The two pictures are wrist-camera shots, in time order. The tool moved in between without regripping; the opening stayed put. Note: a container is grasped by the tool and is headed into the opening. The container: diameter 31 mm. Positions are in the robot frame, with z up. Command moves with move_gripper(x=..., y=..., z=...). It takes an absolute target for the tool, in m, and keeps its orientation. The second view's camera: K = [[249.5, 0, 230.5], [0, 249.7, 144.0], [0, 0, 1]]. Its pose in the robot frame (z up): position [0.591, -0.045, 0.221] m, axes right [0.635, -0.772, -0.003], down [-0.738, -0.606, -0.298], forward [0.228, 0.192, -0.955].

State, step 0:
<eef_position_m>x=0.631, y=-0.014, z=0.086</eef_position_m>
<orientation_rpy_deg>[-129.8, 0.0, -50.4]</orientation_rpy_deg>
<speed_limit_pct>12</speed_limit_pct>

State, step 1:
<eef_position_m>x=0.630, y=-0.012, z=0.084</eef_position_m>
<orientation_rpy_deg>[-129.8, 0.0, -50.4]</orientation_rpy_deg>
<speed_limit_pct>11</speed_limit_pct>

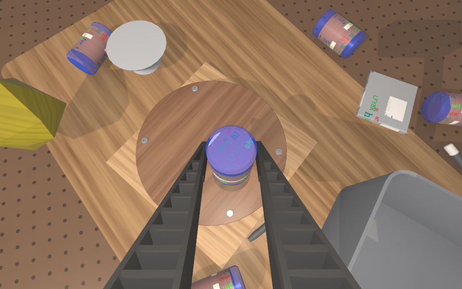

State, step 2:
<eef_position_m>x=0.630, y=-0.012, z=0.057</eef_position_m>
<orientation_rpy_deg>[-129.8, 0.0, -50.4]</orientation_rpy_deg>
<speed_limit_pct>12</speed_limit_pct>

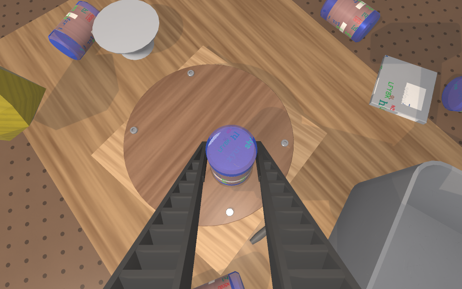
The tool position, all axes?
x=0.630, y=-0.012, z=0.057
